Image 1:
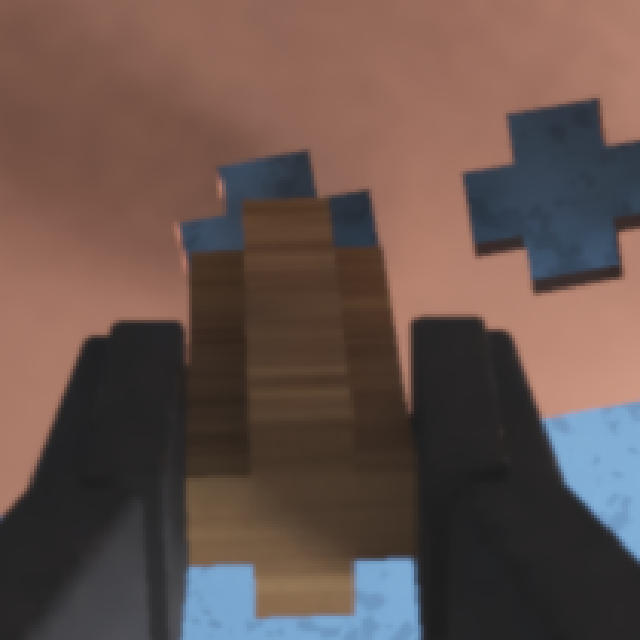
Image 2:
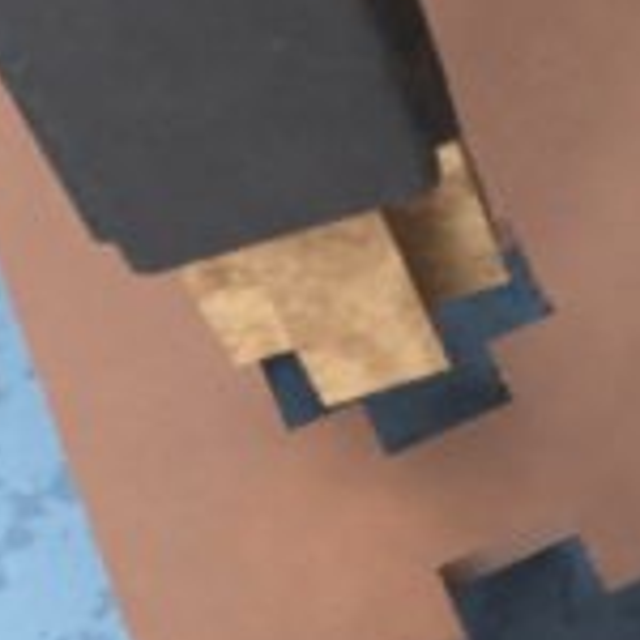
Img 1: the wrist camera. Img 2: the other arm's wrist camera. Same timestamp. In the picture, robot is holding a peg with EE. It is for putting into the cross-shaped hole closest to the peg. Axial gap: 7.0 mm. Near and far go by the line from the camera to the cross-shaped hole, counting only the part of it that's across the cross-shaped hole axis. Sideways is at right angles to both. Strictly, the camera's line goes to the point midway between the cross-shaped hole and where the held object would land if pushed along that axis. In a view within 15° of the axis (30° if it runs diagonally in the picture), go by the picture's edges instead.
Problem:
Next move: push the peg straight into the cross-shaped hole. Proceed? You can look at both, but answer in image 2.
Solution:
Not yet. Turn the peg 9 degrees counterclockwise, as seen from its back end. Move the peg 1 mm right. Then push it straight in.
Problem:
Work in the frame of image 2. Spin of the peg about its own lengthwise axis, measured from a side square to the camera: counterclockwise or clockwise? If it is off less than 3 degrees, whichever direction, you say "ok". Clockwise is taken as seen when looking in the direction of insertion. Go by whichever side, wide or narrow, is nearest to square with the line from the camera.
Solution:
Clockwise
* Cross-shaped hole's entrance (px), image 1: [280, 249]
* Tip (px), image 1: [287, 287]
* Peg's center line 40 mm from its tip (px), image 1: [301, 493]
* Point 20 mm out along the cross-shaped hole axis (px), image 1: [285, 333]
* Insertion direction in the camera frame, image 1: [-0.06, -0.44, 0.90]
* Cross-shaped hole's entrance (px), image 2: [400, 321]
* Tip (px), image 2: [362, 274]
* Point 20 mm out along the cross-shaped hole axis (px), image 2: [325, 145]
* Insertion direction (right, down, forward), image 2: [0.07, 0.56, 0.82]
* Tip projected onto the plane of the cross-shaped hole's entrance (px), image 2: [386, 331]
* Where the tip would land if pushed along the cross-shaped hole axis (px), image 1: [285, 259]
